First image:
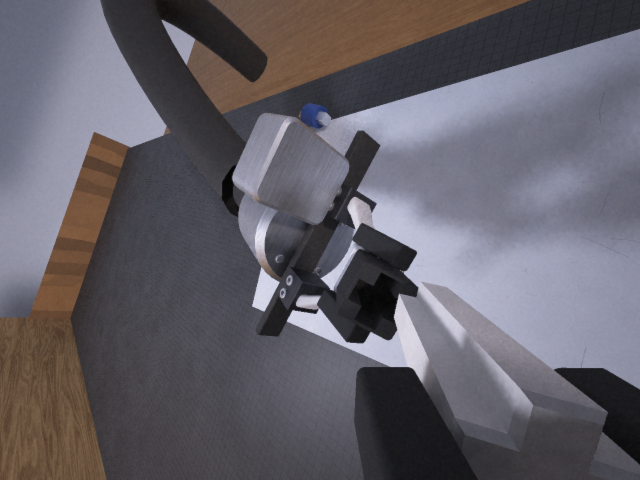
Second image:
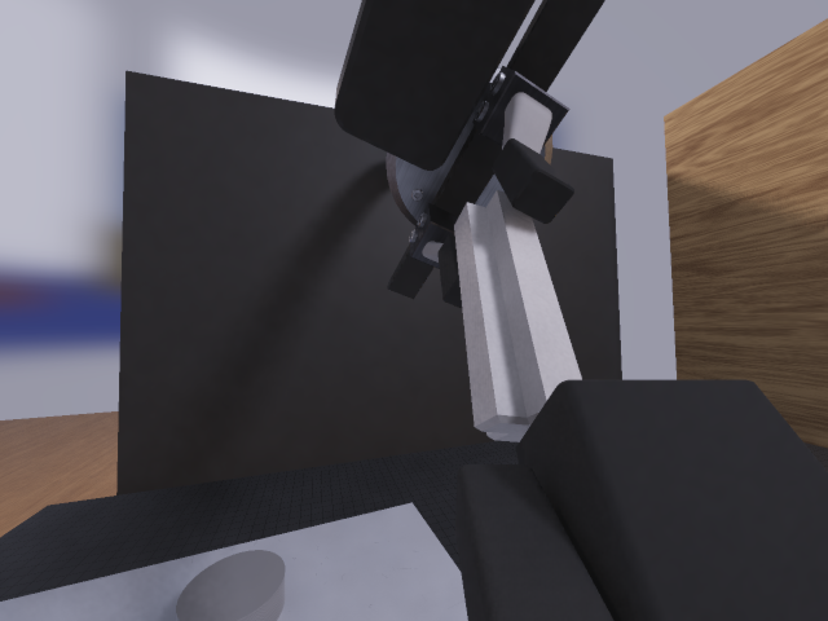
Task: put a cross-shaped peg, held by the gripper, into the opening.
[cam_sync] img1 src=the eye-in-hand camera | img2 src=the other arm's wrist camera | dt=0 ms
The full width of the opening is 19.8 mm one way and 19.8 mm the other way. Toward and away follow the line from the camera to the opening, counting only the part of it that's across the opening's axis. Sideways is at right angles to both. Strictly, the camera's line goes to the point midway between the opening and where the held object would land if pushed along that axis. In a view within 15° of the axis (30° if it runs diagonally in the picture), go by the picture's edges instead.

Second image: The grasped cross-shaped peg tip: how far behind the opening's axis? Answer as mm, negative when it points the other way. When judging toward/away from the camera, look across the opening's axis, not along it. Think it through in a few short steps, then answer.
The second image: tip at (534, 431), opening at (613, 420)
The first image: tip at (426, 311), opening at (378, 301)
Let g be the gap along the axis, d the offset away from the second image's camera, and s the offset to the right in the second image
s ≈ -11.5 mm
In the second image it looks 0.8 mm out along the axis: 0.94 g - 0.34 d - 0.04 s = 0.8
In the first image it looks 8.8 mm out along the axis: 0.39 g + 0.9 d + 0.18 s = 8.8
Solving: g = 4.1 mm, d = 10.3 mm
=> 10.3

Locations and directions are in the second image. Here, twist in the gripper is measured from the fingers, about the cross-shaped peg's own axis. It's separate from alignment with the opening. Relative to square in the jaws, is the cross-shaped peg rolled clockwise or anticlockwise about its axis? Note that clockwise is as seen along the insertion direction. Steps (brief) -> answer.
Across its tip, its midline runs from (490, 427) to (575, 434)
Square in the fingers, that would run from (495, 425) to (569, 436)
So it's rolled about 9° clockwise
=> Clockwise

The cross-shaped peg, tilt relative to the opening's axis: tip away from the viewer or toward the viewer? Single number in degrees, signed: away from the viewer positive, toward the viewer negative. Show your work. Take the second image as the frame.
Tip at (534, 431)
50 mm back along its center line: (495, 237)
If it were straight, that would be at (489, 258)
The difference has a component of 18.6 px toward the viewer
At about 2.83 px/mm, that's 18.6 / 2.83 = 6.6 mm
Its rear end leans asin(6.6 / 50) = 8° that way, so its tip points away from the viewer
=> 8

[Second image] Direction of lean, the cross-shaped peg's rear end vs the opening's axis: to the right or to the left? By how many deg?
4 degrees right

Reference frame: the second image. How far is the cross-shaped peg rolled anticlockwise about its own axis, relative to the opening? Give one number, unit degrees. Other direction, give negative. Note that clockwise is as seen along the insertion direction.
17
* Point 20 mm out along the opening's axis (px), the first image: (390, 328)
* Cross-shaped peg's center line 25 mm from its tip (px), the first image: (450, 347)
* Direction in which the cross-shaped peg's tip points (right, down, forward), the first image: [0.20, -0.05, 0.98]
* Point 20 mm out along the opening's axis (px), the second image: (566, 313)
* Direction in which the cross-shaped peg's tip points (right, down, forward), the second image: [0.00, 0.83, -0.56]
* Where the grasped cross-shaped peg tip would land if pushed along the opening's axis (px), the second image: (540, 454)
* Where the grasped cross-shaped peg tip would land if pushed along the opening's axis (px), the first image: (421, 306)

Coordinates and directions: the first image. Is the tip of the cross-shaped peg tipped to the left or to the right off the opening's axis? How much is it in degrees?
8 degrees right

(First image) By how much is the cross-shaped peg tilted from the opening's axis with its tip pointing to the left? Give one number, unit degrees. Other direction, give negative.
-8
